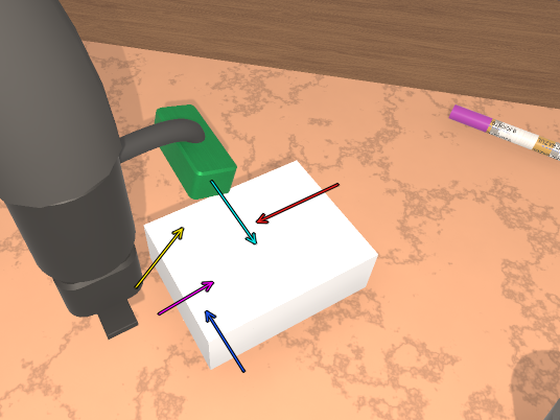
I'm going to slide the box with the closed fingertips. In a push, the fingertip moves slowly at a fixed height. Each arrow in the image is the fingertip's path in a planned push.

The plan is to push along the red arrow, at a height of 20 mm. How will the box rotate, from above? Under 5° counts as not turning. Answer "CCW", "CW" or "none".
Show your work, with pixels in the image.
The push goes from (337, 184) to (257, 221).
In the image, it goes mostly left.
The center of mass is at (257, 256).
The push's line passes above the center of mass.
Pushing left, above the center of mass, turns it counterclockwise.
Answer: CCW
